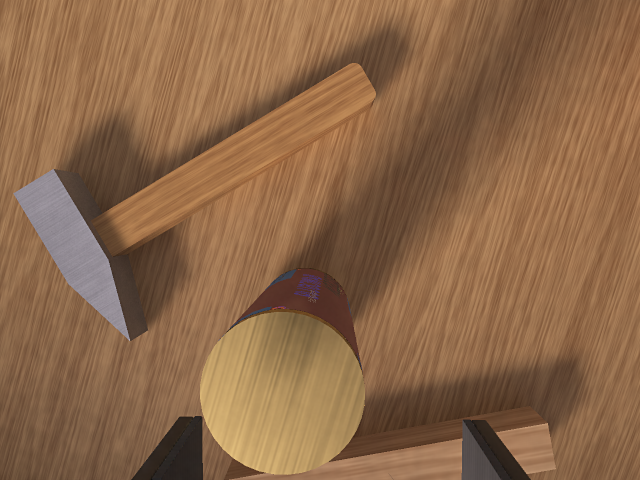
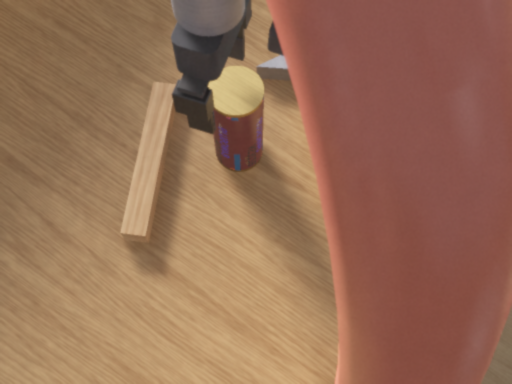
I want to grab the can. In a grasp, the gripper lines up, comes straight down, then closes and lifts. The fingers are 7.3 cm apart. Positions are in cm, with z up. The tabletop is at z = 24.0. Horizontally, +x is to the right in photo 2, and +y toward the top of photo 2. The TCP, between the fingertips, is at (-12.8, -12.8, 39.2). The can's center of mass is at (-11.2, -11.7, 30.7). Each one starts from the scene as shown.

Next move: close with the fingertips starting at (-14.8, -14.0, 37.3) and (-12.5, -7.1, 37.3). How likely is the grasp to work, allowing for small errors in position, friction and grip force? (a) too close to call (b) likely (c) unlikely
a

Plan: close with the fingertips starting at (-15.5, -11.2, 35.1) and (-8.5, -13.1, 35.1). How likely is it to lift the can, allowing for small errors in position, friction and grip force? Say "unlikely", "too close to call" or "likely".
likely

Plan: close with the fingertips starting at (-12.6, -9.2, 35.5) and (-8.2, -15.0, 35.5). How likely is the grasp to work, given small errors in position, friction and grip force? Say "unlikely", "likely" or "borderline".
likely
